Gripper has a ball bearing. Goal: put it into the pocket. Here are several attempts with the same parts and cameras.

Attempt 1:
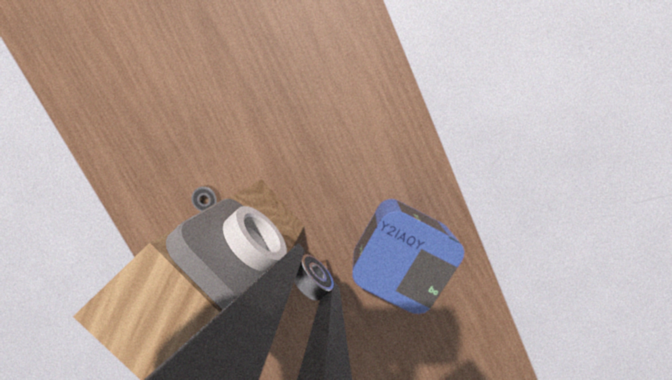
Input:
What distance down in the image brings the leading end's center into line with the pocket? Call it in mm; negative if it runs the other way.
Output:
-29
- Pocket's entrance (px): (262, 232)
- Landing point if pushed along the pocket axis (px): (303, 284)
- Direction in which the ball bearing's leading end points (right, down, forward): [-0.71, 0.68, 0.20]
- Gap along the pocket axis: 2 mm

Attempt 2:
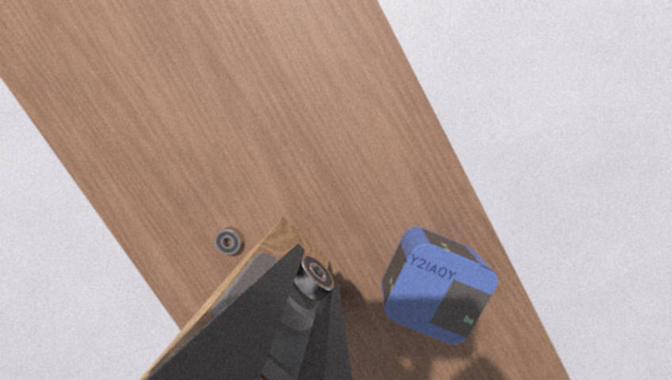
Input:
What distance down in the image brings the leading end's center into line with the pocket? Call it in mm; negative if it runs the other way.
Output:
0
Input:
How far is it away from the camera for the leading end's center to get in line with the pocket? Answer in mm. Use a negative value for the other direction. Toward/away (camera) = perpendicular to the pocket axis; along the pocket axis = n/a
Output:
0
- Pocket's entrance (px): (300, 288)
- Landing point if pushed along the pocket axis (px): (300, 288)
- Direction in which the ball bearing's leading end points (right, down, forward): [-0.69, 0.70, 0.19]
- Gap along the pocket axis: 5 mm

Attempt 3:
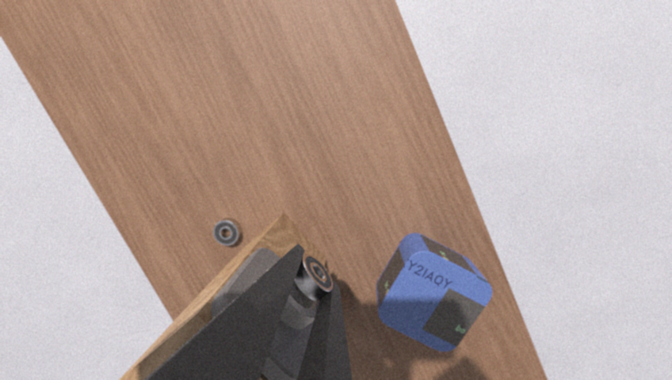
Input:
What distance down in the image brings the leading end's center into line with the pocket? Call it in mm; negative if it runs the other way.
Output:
0
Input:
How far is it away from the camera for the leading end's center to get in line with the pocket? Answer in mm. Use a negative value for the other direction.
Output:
0
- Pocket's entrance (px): (299, 286)
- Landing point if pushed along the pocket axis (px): (299, 286)
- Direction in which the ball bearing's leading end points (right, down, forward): [-0.75, 0.64, 0.19]
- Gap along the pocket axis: 4 mm

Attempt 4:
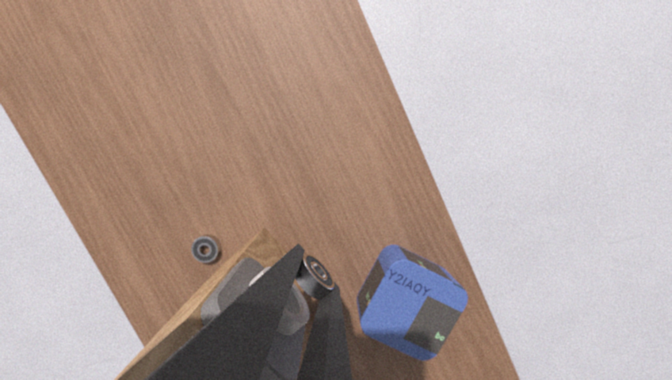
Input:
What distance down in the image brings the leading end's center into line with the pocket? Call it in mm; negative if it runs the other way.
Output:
-2
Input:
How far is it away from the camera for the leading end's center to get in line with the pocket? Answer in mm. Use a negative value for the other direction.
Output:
+2
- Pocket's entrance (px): (286, 293)
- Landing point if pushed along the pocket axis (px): (288, 297)
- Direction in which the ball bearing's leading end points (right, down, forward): [-0.72, 0.68, 0.13]
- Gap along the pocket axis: 11 mm

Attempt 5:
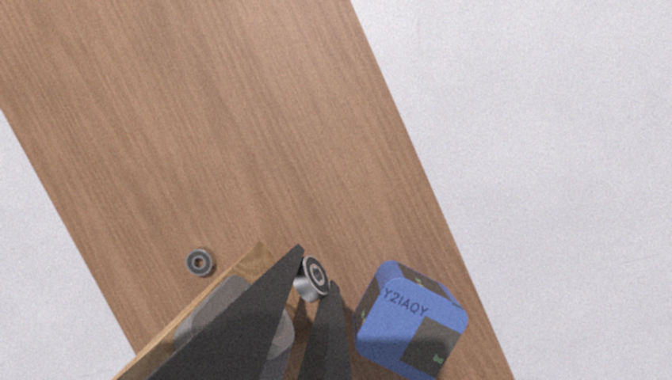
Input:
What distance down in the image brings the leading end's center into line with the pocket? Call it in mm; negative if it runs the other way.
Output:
+1
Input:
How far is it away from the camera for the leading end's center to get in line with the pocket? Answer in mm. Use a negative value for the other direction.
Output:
-5
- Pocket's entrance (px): (270, 314)
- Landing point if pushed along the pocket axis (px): (272, 308)
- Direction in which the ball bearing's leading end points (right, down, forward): [-0.82, 0.51, 0.27]
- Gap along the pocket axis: 19 mm

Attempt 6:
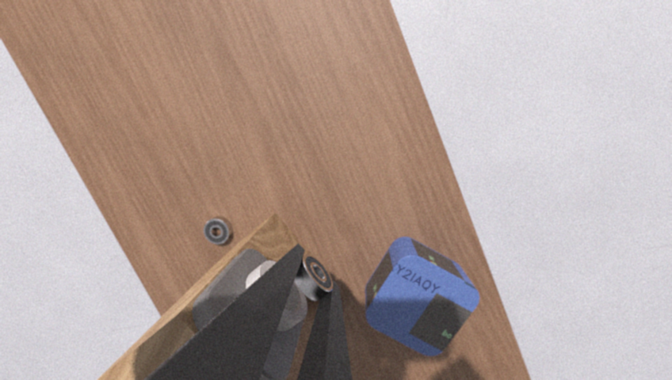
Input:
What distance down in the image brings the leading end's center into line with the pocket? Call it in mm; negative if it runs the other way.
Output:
-3
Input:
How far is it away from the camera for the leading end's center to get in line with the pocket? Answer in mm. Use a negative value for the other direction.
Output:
-1
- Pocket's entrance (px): (284, 289)
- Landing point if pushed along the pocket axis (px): (290, 294)
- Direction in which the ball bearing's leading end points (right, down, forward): [-0.75, 0.64, 0.19]
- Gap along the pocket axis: 10 mm

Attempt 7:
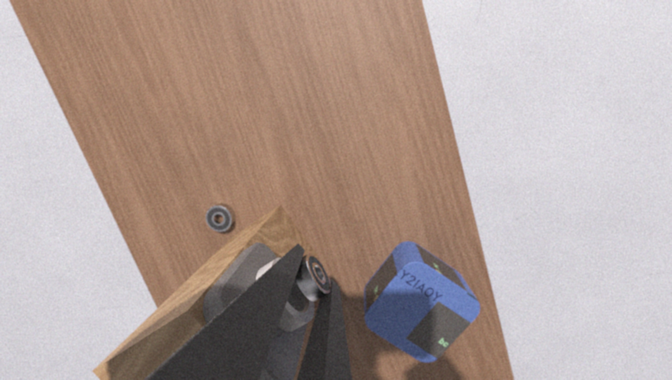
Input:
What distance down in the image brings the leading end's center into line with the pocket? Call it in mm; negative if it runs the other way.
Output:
0
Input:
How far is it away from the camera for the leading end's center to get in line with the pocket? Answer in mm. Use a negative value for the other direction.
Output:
-4
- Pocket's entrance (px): (293, 288)
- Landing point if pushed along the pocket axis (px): (296, 286)
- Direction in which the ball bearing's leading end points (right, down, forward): [-0.84, 0.51, 0.17]
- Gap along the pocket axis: 5 mm
